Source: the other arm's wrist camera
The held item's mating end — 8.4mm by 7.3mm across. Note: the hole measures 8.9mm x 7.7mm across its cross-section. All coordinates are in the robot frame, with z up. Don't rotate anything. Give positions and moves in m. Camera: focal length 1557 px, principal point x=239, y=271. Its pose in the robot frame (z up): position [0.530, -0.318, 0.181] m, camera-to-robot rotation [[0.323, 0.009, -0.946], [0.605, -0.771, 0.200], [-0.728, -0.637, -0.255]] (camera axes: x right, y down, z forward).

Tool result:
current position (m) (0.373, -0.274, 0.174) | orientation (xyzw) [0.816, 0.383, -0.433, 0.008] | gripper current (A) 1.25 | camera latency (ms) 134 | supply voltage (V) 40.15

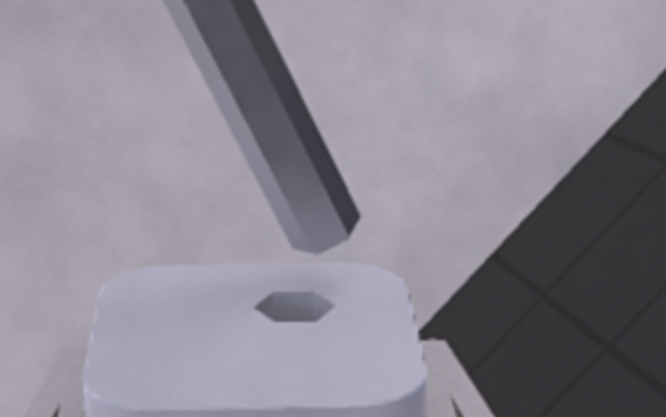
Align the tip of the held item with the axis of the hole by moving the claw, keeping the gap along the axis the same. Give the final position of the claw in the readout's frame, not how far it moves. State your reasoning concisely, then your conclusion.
Now at (0.373, -0.274, 0.174)
Move by (0.004, -0.005, 0.003)
x: 0.373 + 0.004 = 0.377
y: -0.274 - 0.005 = -0.279
z: 0.174 + 0.003 = 0.177
=> (0.377, -0.279, 0.177)
